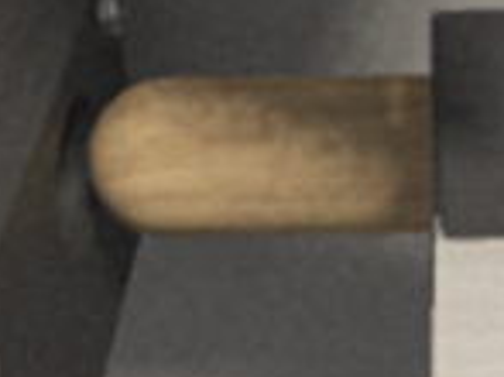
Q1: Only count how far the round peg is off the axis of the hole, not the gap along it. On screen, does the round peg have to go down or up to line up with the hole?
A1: Down

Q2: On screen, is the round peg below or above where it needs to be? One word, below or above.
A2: above

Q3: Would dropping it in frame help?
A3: Yes
